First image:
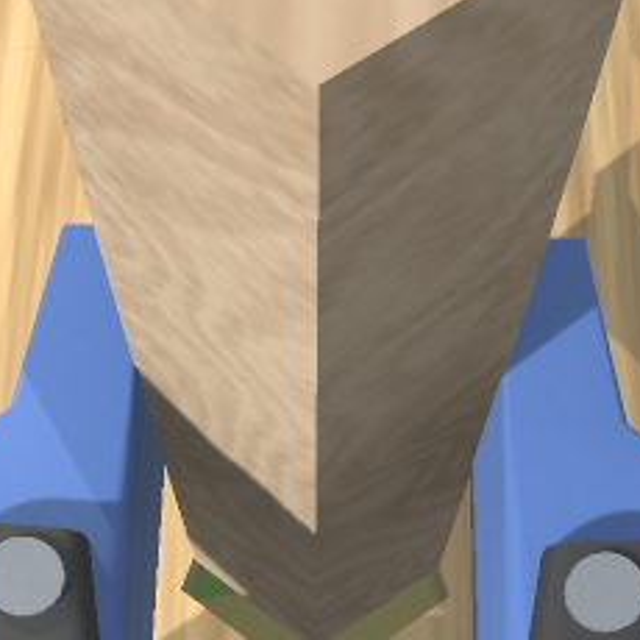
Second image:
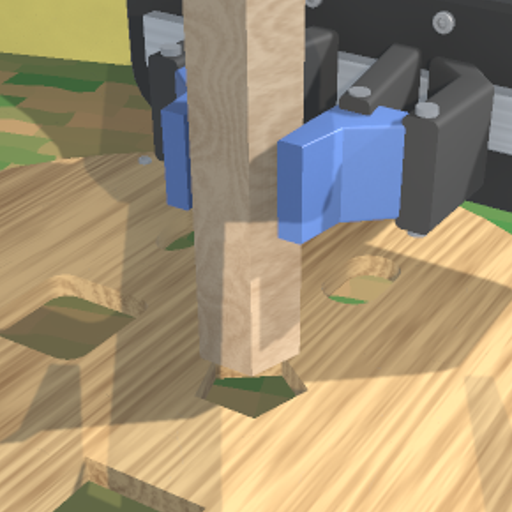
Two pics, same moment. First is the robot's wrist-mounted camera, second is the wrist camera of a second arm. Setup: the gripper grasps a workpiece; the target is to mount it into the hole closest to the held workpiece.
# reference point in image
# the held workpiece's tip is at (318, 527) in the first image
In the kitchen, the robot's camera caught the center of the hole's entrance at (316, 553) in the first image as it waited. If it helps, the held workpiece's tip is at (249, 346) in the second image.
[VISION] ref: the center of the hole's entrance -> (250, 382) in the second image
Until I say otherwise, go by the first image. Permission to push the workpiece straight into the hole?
Yes. It's lined up and straight, so guide it straight in.
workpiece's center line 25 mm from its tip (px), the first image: (318, 451)
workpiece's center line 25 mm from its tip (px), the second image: (247, 248)
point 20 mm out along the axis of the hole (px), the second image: (249, 308)
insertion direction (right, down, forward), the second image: [-0.04, 0.83, 0.55]
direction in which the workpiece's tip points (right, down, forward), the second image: [-0.05, 0.83, 0.56]
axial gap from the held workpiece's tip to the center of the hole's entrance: 10.1 mm
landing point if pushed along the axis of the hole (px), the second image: (250, 382)
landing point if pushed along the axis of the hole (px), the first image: (317, 551)
